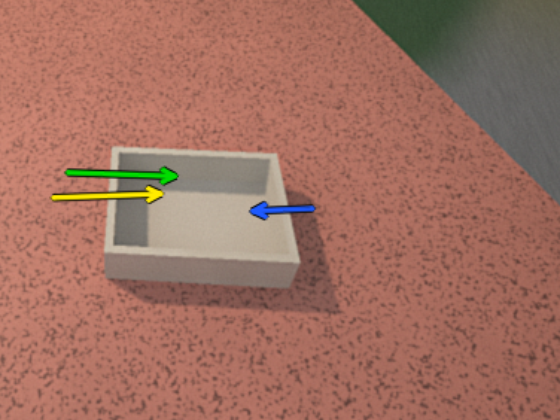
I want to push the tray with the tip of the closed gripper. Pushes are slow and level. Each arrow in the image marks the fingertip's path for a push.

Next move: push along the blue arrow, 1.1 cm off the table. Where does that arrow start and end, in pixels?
From [312, 208] to [253, 211]

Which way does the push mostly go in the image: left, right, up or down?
left

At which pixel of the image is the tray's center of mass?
[194, 216]

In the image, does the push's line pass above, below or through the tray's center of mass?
Through it

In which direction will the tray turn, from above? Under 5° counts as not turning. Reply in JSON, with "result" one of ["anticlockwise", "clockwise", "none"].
{"result": "none"}
